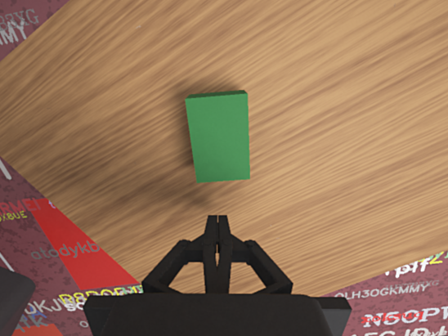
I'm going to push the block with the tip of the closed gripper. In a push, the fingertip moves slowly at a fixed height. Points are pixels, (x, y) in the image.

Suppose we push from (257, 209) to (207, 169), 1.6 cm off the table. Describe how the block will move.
It slides, and turns clockwise by about 15° (seen from above).
